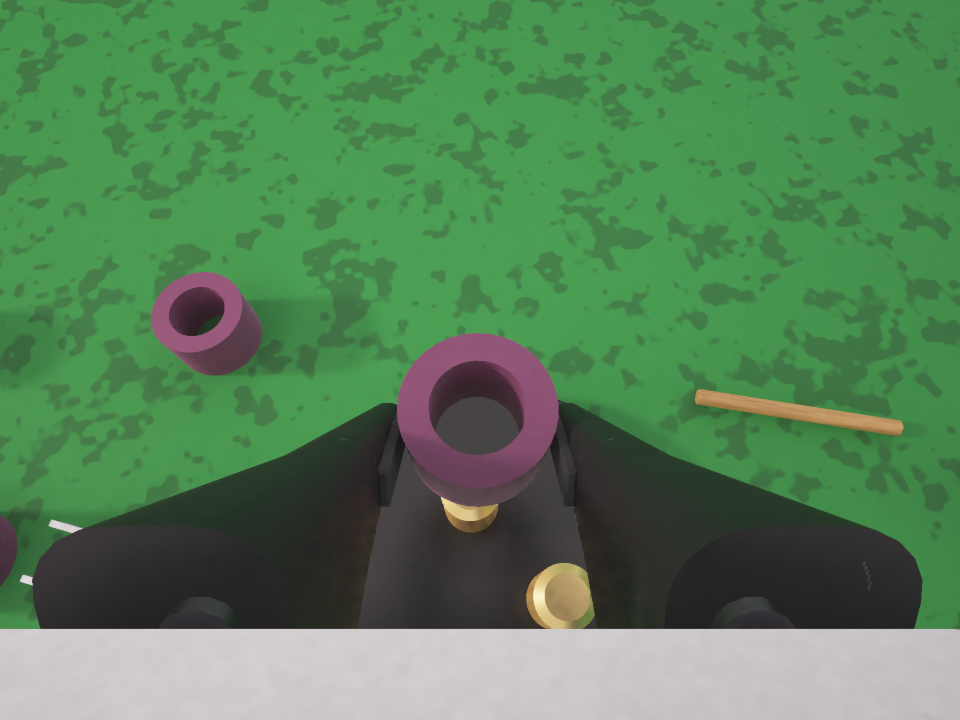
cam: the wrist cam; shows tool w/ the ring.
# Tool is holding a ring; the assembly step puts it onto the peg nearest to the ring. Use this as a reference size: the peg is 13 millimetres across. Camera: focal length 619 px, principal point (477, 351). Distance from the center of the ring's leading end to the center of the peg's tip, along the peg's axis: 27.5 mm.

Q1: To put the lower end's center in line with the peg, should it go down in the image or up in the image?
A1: down
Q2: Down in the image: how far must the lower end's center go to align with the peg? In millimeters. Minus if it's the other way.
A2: 3.6
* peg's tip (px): (470, 488)
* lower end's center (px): (477, 436)
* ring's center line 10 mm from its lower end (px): (477, 420)
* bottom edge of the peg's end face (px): (470, 509)
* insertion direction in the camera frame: [0.00, 0.39, 0.92]
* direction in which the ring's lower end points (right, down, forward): [-0.01, 0.39, 0.92]
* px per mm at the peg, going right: 4.7
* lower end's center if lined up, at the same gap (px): (468, 457)
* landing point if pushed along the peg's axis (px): (477, 471)
